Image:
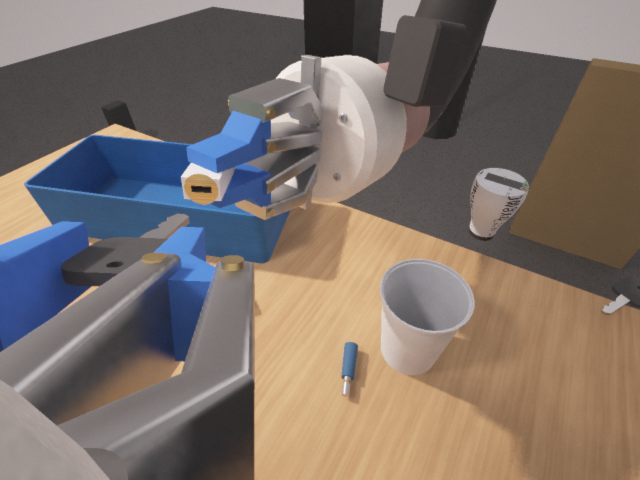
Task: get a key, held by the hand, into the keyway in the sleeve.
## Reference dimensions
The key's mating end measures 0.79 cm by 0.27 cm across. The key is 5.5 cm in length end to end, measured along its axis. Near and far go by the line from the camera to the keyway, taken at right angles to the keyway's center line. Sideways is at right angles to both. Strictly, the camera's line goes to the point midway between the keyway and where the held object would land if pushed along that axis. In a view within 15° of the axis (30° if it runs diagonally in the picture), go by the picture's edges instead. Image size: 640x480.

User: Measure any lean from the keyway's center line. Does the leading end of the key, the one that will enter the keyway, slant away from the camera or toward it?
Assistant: away
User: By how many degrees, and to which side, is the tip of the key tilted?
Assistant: 8° to the right
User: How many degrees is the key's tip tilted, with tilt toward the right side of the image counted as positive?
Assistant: 8°
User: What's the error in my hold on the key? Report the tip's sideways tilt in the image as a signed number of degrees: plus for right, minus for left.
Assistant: 8°
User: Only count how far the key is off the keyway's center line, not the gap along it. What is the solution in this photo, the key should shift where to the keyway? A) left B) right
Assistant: B
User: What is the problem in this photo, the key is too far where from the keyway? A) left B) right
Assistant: A
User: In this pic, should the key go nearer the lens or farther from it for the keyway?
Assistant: Nearer
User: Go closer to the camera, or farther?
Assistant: Closer.
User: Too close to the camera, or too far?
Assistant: Too far.
